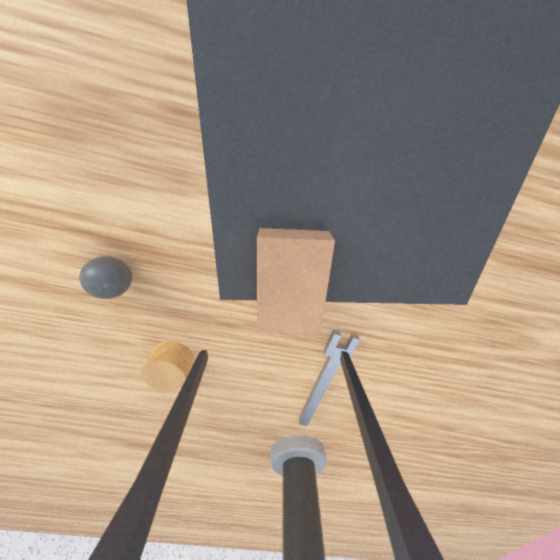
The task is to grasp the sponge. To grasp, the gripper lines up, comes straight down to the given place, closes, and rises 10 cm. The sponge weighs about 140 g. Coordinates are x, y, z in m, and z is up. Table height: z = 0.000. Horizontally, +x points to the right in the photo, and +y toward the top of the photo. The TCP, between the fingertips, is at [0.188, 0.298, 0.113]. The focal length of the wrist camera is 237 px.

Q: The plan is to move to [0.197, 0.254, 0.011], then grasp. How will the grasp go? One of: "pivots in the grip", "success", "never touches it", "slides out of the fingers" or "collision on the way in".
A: success

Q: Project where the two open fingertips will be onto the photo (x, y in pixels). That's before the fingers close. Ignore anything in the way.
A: [248, 312] and [322, 313]

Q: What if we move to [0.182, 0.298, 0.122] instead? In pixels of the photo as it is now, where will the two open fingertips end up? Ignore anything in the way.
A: [192, 364] and [332, 365]

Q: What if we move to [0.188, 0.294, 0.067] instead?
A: [225, 312] and [326, 313]

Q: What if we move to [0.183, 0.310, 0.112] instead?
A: [195, 335] and [332, 336]

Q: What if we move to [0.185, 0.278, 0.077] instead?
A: [220, 336] and [322, 337]

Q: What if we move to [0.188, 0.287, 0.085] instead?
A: [220, 335] and [329, 336]

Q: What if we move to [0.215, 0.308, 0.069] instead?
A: [258, 298] and [364, 299]

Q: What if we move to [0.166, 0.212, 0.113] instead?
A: [193, 439] and [296, 439]

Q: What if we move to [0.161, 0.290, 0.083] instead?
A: [182, 329] and [291, 330]
